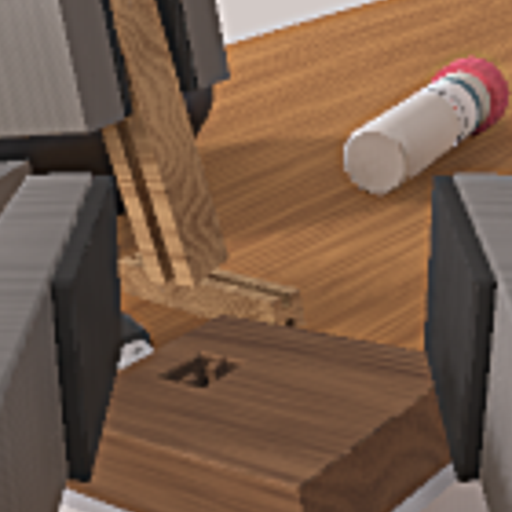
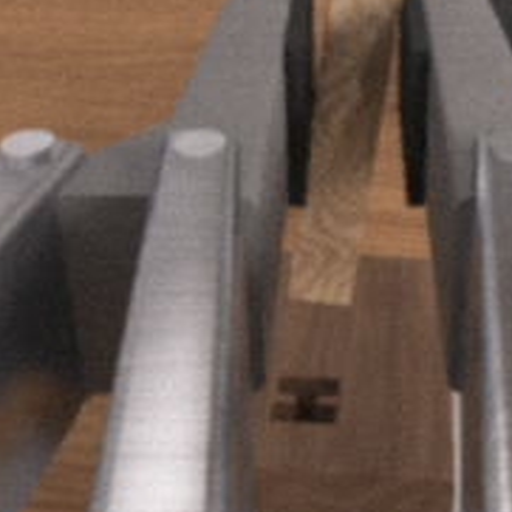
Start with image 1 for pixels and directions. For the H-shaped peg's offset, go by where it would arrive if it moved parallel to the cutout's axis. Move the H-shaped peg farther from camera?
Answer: Yes
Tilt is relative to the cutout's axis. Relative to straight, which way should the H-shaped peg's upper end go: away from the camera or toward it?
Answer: Its upper end should go away from the camera.
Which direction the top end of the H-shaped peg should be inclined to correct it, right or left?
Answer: It should be inclined to the right.
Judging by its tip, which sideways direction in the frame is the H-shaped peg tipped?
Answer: Right
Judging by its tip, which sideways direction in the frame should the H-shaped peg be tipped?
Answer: Left
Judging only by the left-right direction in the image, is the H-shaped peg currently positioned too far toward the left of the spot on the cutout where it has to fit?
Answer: No
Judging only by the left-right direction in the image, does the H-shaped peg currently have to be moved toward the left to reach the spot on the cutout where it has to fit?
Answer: Yes
